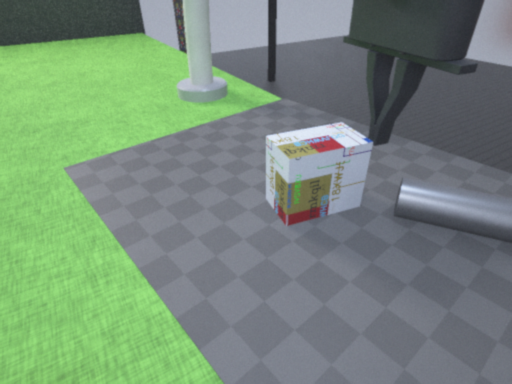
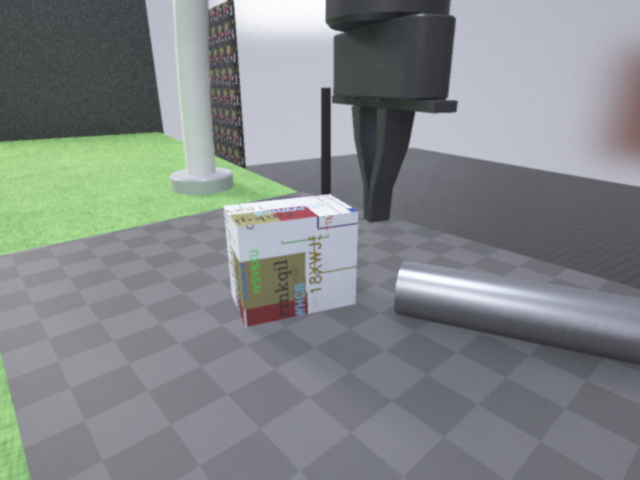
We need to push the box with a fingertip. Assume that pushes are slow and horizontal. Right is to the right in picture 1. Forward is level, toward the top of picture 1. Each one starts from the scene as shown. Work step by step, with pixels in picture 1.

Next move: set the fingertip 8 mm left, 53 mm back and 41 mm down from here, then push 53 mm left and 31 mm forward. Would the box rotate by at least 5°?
Center of mass: (315, 172)
Path: (378, 213) to (311, 193)
The line of the push goes through the center of mass.
The fingertip meets that side 38° from head-on, so it slides along it, and the force ends up right of the center of mass.
That turns it counterclockwise.
Answer: Yes.

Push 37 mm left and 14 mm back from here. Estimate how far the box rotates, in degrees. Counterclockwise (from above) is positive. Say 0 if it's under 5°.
Center of mass: (315, 172)
Path: (377, 142) to (341, 150)
The line of the push goes through the center of mass.
That leaves almost no lever to turn it.
Answer: 0

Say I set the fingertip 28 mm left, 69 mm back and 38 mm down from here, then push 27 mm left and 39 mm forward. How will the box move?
Center of mass: (315, 172)
Path: (360, 222) to (319, 195)
The line of the push goes through the center of mass.
That leaves almost no lever to turn it.
Answer: It slides along with almost no turn.

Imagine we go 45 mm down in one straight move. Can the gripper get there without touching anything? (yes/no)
Path of the gripper's tip: (377, 142) to (368, 183)
Height above the table: 50 mm to 5 mm
Nothing is in the way.
Answer: yes

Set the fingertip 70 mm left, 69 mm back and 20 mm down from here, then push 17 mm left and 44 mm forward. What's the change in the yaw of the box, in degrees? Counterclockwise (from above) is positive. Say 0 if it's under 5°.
Center of mass: (315, 172)
Path: (310, 205) to (284, 176)
Looking along the push, its line passes 26 mm left of the center of mass.
Pushing on the left turns it clockwise.
Answer: -45
